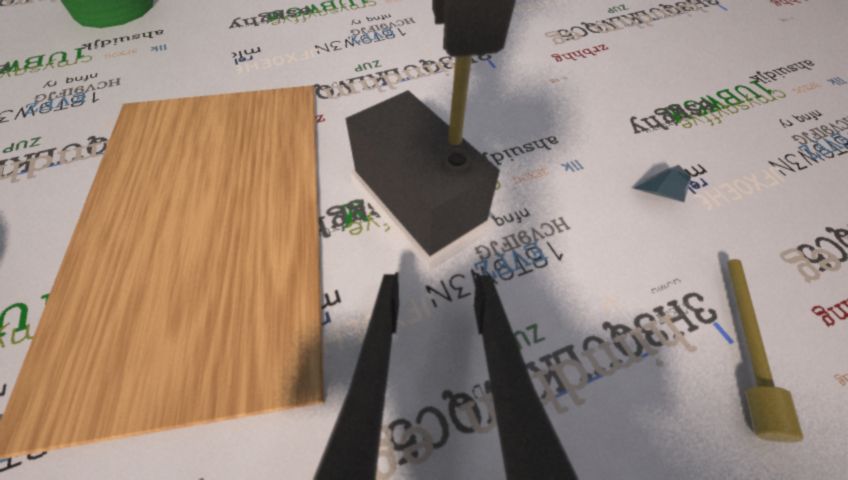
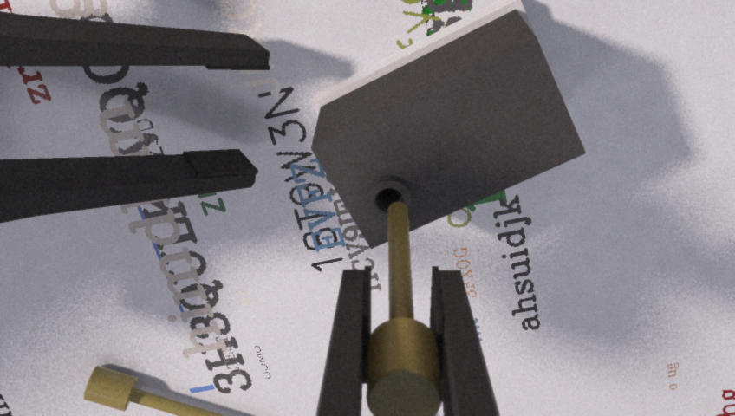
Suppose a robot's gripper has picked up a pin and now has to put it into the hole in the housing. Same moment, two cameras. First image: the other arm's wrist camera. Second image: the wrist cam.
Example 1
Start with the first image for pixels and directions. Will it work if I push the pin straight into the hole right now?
Not yet. Move the pin 0.0015 m to the right and 0.0017 m nearer to the camera. Then push it straight in.
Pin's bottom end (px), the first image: (454, 141)
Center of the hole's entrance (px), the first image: (457, 158)
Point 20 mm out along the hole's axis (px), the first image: (462, 115)
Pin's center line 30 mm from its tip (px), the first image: (462, 65)
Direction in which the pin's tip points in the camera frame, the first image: [0.00, 0.55, 0.84]
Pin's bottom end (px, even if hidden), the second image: (397, 209)
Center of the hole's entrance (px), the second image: (389, 201)
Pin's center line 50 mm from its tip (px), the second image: (401, 330)
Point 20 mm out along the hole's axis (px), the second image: (389, 239)
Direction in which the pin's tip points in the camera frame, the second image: [0.02, -0.45, 0.90]
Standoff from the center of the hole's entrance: 0.0068 m
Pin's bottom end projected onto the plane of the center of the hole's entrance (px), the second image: (397, 197)
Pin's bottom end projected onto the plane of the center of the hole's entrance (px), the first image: (453, 155)

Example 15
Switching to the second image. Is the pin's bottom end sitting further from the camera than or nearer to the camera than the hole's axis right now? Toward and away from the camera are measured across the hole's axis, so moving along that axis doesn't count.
Nearer

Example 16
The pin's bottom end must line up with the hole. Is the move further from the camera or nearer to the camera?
Further

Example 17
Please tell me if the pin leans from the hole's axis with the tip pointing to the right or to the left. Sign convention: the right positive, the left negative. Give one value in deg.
0

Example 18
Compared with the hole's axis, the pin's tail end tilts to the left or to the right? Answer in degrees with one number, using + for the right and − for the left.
0
